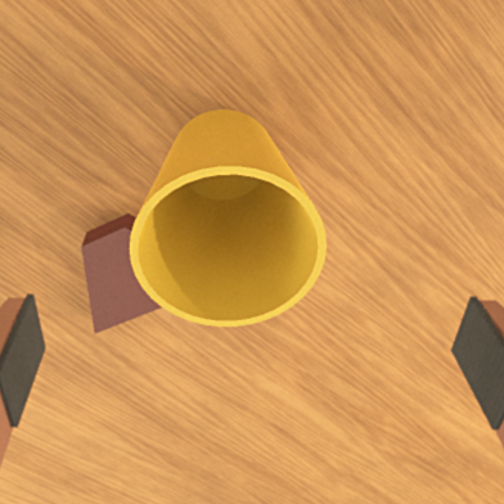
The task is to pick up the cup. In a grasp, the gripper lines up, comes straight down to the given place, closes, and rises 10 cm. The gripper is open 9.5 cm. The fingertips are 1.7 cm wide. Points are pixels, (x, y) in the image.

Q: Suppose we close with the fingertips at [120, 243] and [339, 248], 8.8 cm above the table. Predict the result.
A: It's held firmly, and lifts cleanly.
